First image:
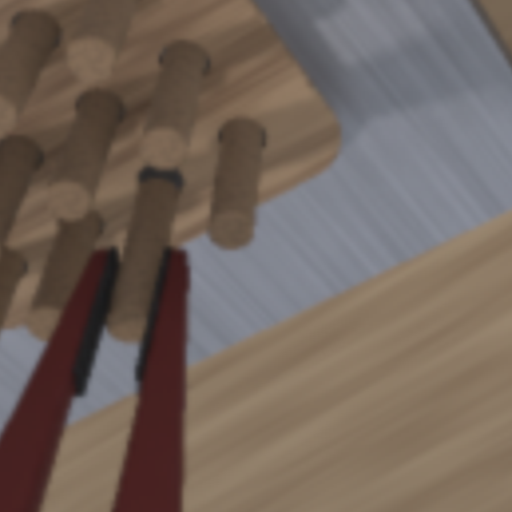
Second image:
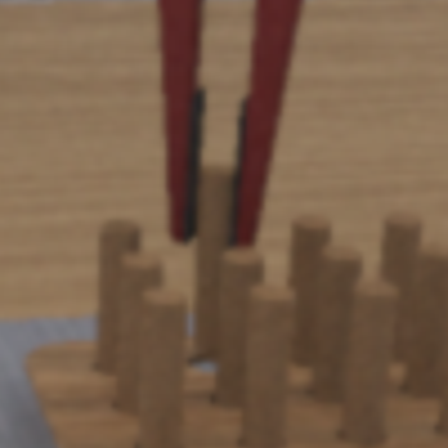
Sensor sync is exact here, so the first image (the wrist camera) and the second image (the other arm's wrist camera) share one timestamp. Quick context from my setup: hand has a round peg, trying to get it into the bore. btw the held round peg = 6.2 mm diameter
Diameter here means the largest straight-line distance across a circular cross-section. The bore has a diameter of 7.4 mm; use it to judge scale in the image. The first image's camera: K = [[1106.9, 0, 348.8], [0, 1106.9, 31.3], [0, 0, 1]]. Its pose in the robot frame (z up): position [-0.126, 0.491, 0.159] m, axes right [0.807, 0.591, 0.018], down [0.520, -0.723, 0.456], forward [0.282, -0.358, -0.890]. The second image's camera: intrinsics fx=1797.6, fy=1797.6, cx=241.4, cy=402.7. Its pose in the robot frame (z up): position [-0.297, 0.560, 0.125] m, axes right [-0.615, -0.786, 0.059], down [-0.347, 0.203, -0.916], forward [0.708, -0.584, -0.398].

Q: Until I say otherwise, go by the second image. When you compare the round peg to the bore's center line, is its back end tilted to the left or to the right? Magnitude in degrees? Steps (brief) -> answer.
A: Leading end at (211, 346)
20 mm back along its center line: (216, 226)
If it were straight, that would be at (218, 226)
The difference has a component of 1.4 px to the left
At about 6.49 px/mm, that's 1.4 / 6.49 = 0.2 mm
Its back end leans asin(0.2 / 20) = 1° that way, so its leading end points to the right
Final answer: Left, 1 degree

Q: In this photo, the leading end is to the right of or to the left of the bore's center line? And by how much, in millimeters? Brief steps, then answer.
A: Leading end at (211, 346), bore at (209, 362)
Gap along the axis ≈ 2.6 mm
Pushed straight in, it lands at (210, 361)
Its miss has a component of 0.7 px to the right
Scale that way ≈ 6.29 px/mm
Offset = 0.7 / 6.29 = 0.1 mm
Final answer: Right, 0.1 mm

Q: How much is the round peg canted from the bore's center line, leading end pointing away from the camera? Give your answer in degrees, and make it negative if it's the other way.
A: 0
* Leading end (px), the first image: (158, 193)
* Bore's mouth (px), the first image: (160, 181)
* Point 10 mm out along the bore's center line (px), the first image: (150, 221)
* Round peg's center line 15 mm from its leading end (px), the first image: (144, 256)
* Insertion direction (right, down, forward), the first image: [-0.02, -0.46, 0.89]
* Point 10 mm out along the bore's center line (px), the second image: (213, 303)
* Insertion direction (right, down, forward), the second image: [-0.06, 0.92, 0.40]
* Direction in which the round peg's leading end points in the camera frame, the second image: [-0.05, 0.92, 0.39]
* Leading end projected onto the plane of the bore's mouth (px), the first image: (160, 183)
